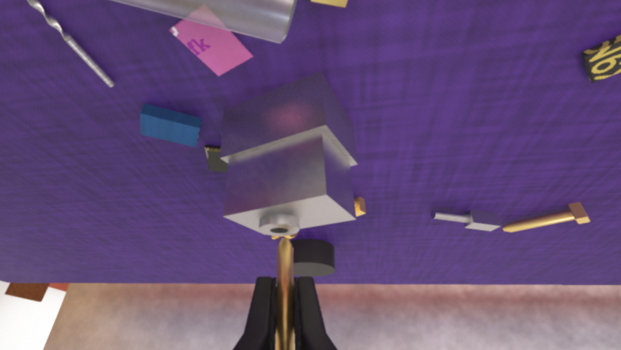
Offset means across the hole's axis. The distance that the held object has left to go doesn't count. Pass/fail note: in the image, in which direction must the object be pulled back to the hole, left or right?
Left
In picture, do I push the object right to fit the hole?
No
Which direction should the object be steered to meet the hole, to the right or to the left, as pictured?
It should be steered to the left.
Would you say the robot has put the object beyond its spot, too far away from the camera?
Yes
